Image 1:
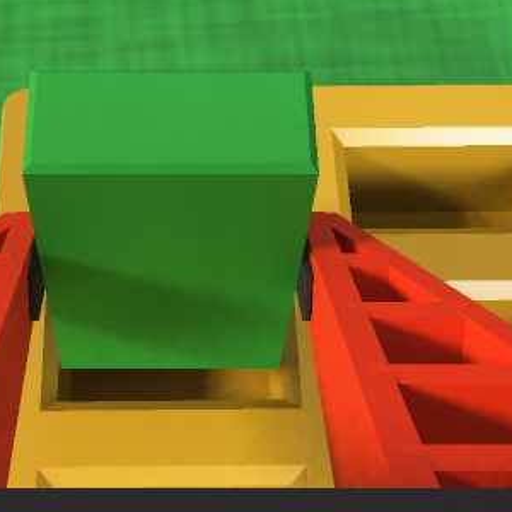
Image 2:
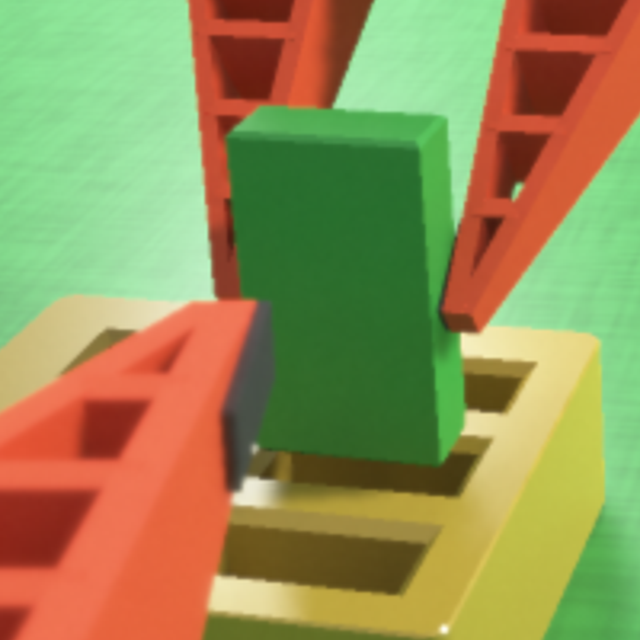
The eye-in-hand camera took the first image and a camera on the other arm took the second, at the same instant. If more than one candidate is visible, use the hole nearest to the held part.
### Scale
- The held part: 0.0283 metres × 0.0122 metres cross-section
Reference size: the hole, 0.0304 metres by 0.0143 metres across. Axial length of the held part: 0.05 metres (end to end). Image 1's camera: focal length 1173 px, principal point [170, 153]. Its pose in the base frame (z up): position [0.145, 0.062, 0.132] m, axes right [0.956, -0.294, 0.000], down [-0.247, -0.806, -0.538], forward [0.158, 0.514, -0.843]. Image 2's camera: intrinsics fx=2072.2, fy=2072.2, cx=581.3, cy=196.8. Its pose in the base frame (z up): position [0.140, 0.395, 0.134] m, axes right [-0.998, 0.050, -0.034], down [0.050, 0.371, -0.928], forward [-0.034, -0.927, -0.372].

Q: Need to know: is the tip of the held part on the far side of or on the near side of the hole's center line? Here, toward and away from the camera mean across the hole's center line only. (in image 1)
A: Far side
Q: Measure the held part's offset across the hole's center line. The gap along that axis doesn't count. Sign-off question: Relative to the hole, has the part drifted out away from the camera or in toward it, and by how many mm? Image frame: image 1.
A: Out away from the camera, 1.0 mm
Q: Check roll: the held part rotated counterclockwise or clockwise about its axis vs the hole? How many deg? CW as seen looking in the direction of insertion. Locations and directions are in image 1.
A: Clockwise, 1°
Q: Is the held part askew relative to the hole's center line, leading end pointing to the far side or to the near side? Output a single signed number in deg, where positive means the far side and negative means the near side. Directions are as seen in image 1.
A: 0
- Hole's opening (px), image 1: [170, 344]
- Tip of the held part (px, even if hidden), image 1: [170, 328]
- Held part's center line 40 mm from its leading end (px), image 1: [170, 170]
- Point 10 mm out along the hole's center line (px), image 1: [170, 313]
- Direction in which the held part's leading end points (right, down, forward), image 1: [0.00, 0.54, 0.84]
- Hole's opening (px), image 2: [366, 456]
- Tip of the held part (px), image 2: [362, 441]
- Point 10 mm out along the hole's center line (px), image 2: [361, 396]
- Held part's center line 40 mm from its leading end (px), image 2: [341, 189]
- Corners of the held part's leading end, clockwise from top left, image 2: [291, 416], [459, 432], [437, 466], [264, 450]
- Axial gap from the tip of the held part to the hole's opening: 3.2 mm
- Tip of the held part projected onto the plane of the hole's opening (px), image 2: [364, 460]
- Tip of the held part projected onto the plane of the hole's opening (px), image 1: [170, 337]
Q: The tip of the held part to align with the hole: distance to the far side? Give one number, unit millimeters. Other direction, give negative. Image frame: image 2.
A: 0.9
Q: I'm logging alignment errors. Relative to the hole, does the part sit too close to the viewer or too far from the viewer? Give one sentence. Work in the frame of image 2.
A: It sits too close to the viewer.
